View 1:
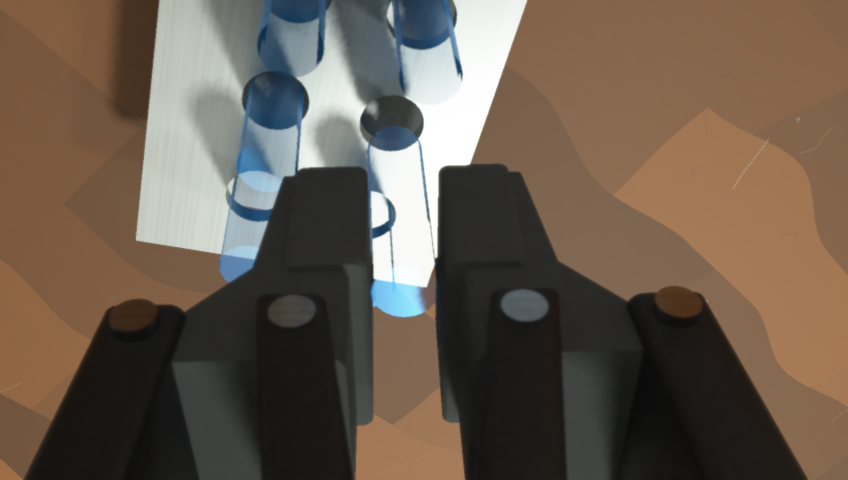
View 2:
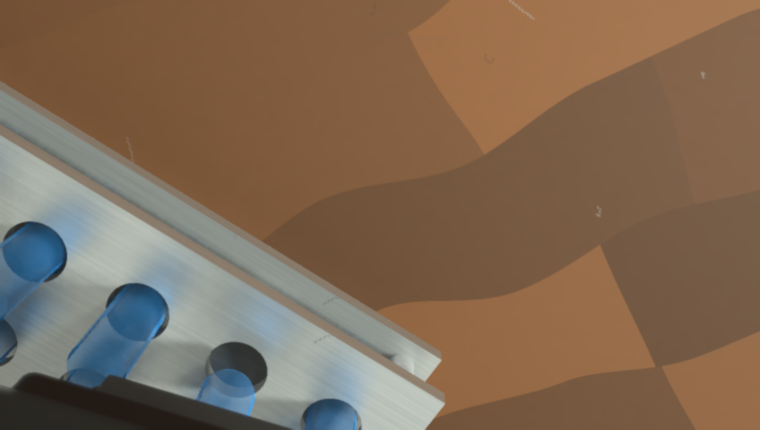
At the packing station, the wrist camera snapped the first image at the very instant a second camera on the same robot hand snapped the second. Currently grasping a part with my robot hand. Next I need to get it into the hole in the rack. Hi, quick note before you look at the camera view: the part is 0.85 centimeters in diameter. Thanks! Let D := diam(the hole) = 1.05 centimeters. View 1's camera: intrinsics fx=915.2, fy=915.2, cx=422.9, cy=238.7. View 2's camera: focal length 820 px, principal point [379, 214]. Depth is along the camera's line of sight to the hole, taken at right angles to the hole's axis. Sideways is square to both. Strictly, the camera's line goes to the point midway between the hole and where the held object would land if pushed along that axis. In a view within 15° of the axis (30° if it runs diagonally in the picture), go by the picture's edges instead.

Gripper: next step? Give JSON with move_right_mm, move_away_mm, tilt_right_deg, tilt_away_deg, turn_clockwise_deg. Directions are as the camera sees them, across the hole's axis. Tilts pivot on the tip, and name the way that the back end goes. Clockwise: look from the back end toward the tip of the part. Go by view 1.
{"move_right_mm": -0.1, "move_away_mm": -0.2, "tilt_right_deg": 0, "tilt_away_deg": 0, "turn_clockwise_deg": 0}
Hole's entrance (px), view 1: [392, 124]
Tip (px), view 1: [394, 147]
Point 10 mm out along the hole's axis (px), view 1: [394, 158]
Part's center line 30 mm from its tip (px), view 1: [404, 272]
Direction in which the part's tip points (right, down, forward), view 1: [-0.07, -0.61, 0.79]
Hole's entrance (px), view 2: [236, 370]
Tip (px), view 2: [229, 390]
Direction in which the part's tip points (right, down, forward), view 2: [0.03, -0.31, 0.95]
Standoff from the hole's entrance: 7 mm
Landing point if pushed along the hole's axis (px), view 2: [237, 369]
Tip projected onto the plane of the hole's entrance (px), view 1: [392, 125]
